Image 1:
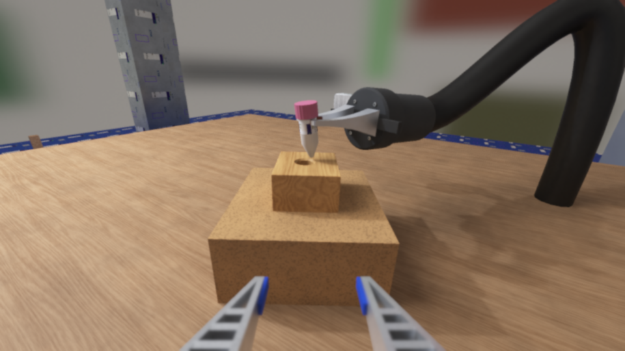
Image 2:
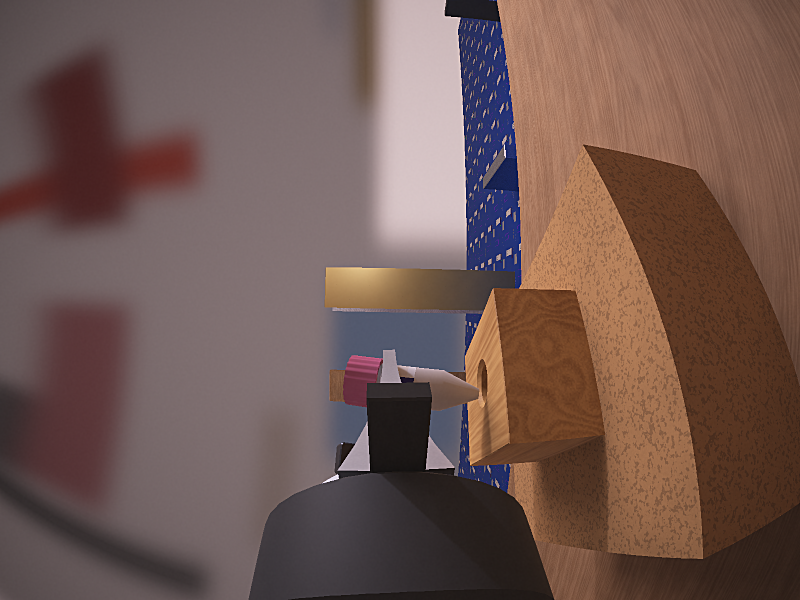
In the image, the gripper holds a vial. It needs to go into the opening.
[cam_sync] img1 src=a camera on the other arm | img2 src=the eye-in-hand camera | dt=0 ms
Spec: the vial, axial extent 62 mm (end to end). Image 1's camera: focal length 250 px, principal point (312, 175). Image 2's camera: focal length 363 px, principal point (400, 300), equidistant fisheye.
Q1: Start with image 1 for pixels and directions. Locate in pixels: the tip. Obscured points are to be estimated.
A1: (311, 156)

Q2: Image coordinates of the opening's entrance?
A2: (304, 161)

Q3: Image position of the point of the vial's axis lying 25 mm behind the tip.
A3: (309, 136)

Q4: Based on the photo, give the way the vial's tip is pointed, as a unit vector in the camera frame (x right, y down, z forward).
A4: [0.10, 0.89, 0.45]

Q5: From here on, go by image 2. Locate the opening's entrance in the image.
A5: (481, 383)

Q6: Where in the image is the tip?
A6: (478, 394)

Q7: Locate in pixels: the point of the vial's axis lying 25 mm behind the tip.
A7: (425, 389)

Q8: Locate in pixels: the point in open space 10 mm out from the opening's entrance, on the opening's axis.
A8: (462, 383)

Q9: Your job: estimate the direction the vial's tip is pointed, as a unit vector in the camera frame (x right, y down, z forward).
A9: [0.99, 0.09, -0.14]

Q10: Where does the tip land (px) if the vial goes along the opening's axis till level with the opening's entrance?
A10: (486, 393)

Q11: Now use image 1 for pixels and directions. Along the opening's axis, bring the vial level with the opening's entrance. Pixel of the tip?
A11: (311, 159)

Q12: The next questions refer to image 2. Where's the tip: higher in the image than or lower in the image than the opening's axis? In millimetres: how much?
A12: 5.2 mm lower

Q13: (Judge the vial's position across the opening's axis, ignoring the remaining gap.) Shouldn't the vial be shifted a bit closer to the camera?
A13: No

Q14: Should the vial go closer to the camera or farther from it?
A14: Farther

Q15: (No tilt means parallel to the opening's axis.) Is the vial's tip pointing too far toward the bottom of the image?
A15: Yes

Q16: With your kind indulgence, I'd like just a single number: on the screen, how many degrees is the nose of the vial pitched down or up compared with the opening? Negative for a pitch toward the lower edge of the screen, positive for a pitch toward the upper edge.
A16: -6°

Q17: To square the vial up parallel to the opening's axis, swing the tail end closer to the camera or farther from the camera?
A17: Closer

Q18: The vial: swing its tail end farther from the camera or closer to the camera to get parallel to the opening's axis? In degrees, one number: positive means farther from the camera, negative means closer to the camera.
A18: -7
